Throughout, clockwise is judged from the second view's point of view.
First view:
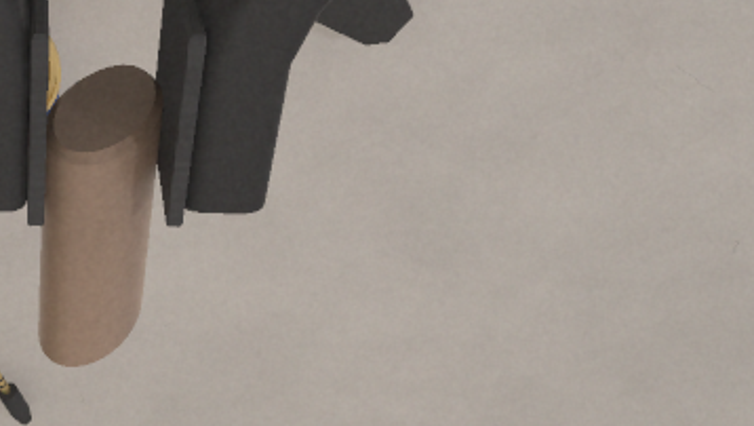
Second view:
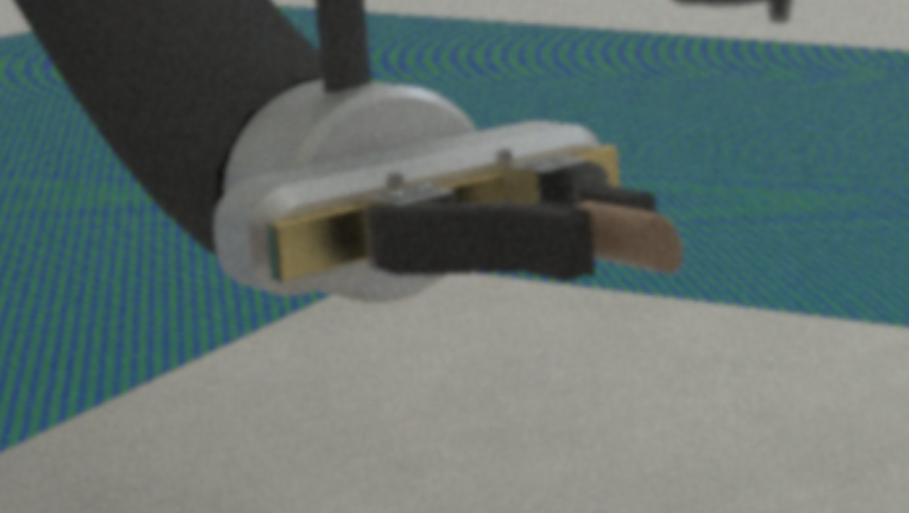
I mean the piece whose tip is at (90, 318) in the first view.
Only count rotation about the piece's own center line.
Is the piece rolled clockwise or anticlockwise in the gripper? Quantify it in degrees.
27 deg anticlockwise

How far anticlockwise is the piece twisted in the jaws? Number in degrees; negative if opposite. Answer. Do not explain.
27

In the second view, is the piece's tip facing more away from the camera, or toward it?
Toward
